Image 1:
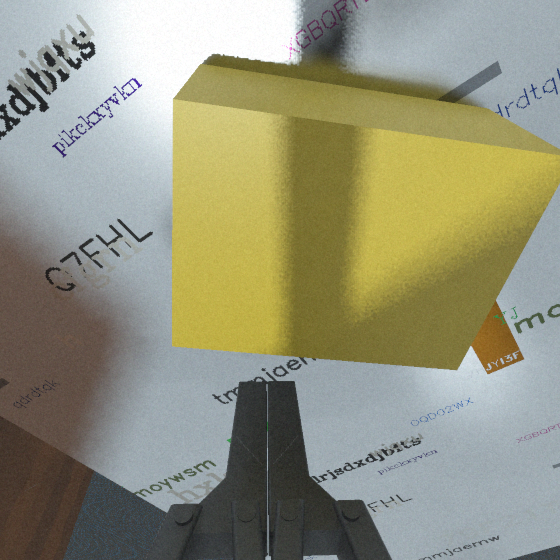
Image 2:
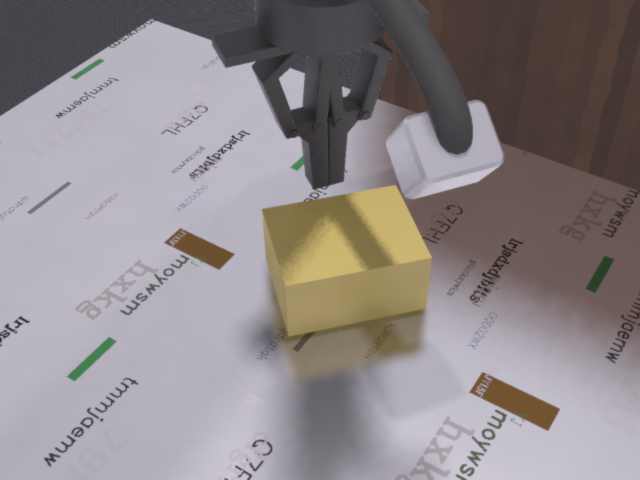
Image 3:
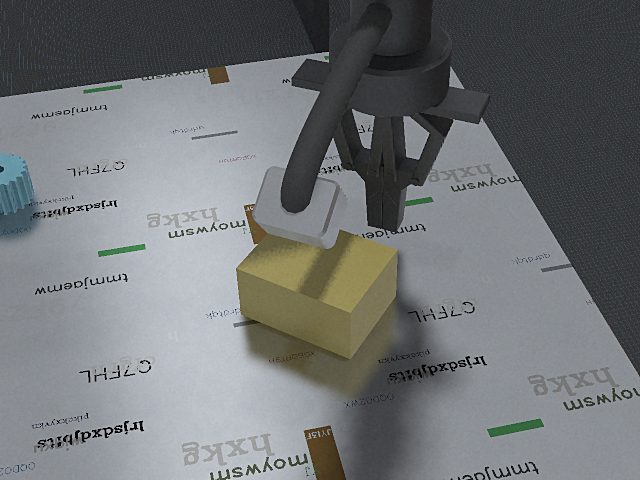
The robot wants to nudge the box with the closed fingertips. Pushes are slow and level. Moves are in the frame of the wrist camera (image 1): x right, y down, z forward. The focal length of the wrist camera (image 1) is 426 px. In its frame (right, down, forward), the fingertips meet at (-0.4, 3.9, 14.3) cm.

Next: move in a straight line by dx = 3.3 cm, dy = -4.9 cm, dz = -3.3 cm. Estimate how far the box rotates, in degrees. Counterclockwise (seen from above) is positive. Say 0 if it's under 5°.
24
